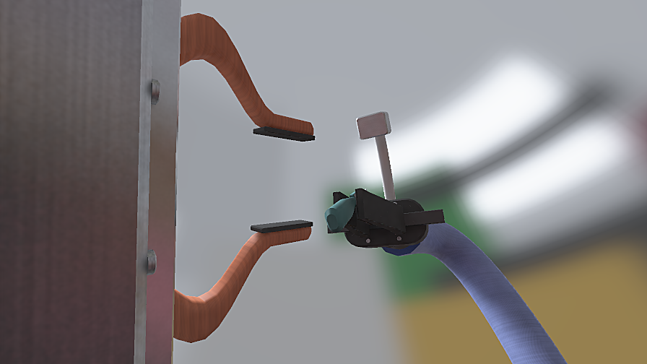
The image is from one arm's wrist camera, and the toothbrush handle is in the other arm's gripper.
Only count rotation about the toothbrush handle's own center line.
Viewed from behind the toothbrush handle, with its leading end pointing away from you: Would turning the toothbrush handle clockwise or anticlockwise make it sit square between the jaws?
Anticlockwise

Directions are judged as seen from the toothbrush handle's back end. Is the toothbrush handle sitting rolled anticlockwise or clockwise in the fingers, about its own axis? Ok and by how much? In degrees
10 degrees clockwise

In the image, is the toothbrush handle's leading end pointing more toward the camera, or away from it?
Toward

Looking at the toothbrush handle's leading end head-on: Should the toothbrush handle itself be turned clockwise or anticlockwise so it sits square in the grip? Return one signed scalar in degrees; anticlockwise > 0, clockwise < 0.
-10
